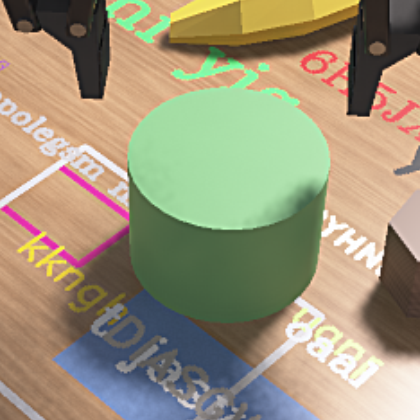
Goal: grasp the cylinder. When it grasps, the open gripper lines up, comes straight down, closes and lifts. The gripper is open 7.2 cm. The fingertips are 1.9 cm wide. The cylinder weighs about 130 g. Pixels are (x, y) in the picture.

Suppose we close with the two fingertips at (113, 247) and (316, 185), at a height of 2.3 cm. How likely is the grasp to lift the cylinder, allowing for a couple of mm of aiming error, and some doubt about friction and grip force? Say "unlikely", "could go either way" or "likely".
could go either way
